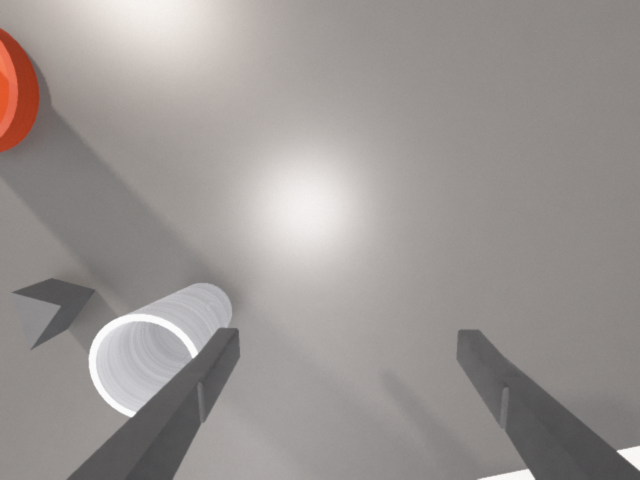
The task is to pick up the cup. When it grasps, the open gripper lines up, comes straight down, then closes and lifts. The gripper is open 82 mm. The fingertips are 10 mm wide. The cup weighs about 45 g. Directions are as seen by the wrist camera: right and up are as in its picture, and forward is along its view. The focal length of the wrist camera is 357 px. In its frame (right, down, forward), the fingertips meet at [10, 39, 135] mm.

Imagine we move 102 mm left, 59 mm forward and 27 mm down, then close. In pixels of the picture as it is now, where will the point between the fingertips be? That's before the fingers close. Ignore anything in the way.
[151, 362]

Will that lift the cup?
Yes
